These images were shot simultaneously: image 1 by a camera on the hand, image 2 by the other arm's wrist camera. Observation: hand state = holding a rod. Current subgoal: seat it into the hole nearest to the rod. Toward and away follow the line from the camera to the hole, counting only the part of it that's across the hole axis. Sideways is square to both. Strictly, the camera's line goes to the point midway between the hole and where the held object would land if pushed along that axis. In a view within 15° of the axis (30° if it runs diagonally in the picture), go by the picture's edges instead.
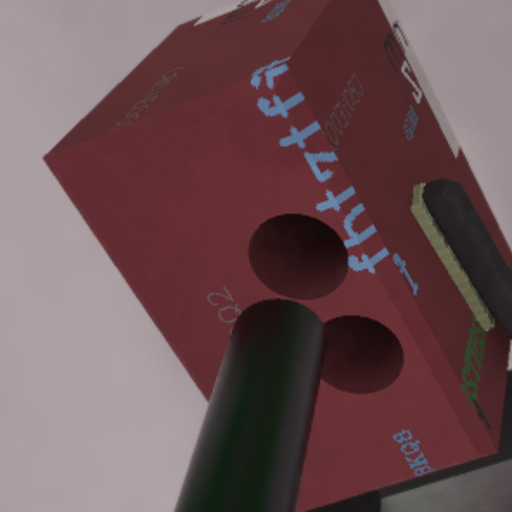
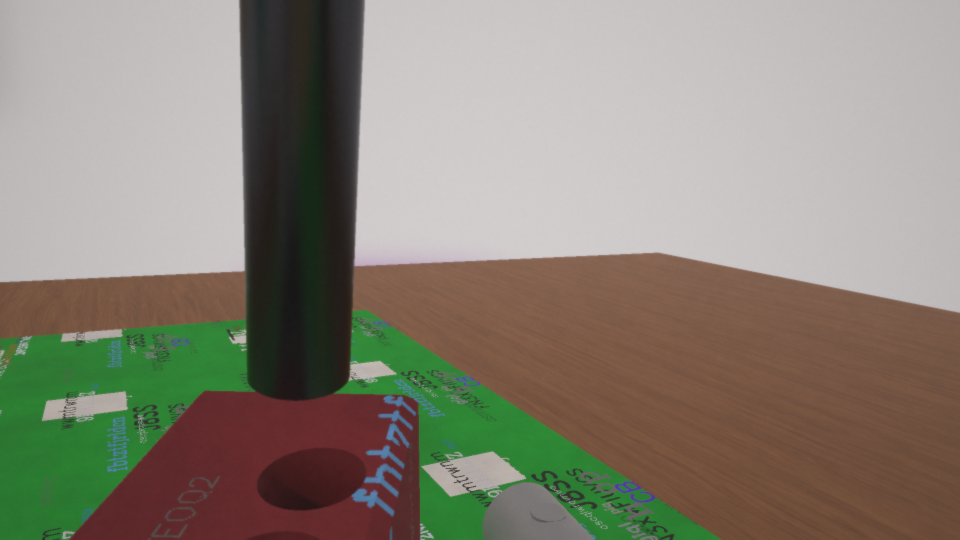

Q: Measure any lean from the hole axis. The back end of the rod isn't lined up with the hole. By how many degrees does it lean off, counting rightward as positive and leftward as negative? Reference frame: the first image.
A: +5°
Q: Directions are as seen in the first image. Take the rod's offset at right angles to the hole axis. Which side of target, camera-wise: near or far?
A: Far.
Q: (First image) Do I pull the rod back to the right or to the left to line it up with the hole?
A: left
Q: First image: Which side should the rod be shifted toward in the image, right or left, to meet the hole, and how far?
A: Left, 1.9 mm
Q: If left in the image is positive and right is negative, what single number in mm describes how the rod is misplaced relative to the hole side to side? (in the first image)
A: -1.9 mm
